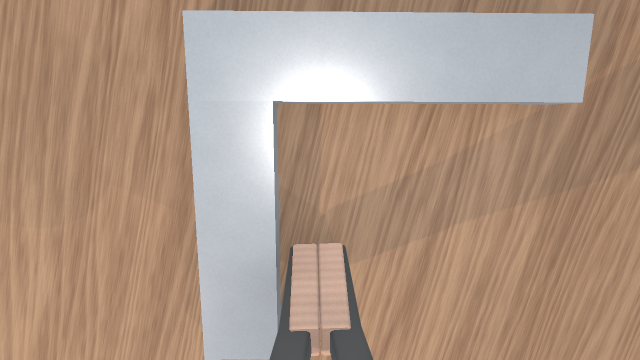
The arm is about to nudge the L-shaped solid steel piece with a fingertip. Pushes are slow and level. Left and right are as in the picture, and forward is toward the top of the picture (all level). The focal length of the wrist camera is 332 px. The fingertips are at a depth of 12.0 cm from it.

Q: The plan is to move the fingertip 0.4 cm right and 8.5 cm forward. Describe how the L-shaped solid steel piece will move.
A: It slides along with almost no turn.
